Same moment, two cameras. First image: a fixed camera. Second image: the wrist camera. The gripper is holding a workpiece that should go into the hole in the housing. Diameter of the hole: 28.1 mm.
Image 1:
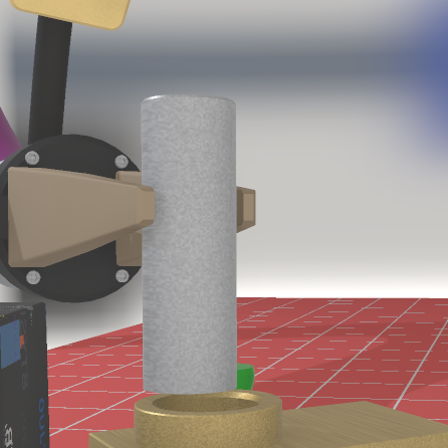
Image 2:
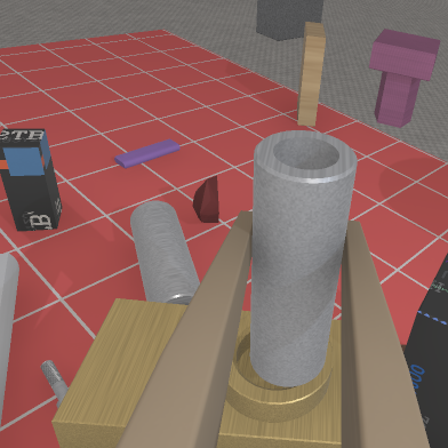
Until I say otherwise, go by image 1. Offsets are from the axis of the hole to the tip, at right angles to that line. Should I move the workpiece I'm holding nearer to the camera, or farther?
I should move it nearer.

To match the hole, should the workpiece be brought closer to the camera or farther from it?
Closer

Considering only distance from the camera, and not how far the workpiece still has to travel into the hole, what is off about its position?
It is too far from the camera

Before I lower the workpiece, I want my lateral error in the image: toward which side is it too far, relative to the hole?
The left.
